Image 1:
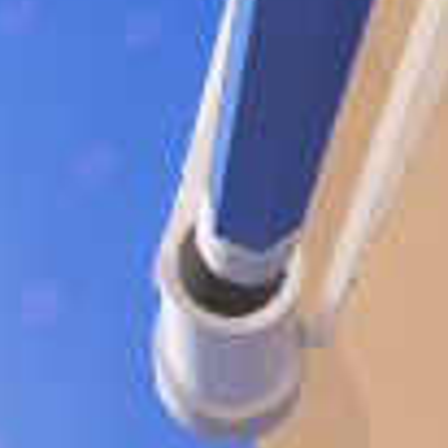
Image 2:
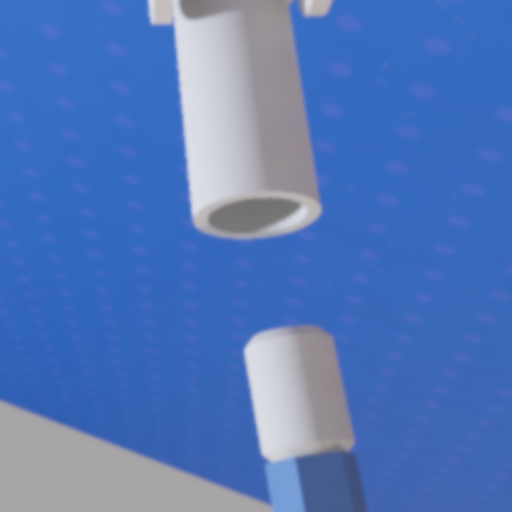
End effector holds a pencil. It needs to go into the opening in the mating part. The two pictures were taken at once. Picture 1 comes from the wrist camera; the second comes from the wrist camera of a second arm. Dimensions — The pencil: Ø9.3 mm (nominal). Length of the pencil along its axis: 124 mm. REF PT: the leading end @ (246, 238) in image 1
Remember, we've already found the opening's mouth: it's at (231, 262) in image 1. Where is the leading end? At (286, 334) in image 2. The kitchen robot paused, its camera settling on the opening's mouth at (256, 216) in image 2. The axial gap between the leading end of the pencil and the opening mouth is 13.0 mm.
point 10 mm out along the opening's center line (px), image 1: (232, 231)
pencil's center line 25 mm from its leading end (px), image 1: (263, 166)
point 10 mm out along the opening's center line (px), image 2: (268, 304)
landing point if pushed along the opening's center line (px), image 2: (271, 218)
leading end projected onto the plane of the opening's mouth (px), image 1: (244, 278)
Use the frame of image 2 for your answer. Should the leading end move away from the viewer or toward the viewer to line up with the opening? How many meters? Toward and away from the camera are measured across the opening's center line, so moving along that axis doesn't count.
toward, 0.0013 m
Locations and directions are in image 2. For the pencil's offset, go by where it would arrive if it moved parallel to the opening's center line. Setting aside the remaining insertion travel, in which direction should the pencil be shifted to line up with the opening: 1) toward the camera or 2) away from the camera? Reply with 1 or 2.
1
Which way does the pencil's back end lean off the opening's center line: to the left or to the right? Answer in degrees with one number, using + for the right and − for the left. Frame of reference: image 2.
3
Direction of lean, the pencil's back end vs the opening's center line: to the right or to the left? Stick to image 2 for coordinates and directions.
right
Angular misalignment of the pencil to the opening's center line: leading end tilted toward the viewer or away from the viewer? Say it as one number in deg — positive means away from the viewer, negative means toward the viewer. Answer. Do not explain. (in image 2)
-3
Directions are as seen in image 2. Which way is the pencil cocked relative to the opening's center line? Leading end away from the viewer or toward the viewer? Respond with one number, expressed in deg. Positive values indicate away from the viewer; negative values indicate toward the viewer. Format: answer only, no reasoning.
-3
